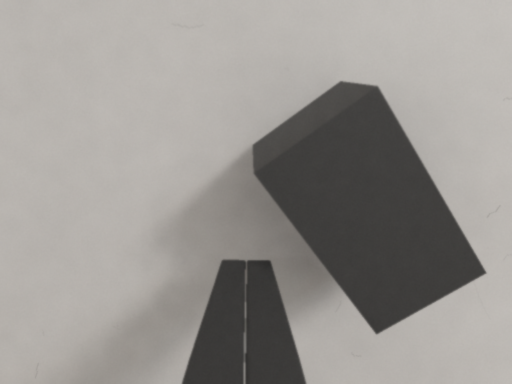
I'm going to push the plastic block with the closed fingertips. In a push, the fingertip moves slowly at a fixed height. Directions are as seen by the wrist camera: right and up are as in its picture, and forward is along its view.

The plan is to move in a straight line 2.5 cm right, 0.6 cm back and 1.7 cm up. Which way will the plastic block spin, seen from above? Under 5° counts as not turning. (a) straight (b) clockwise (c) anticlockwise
a

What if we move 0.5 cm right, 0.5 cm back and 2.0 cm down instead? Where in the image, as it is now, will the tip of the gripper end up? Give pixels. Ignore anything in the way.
[263, 353]

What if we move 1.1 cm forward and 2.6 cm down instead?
[247, 352]
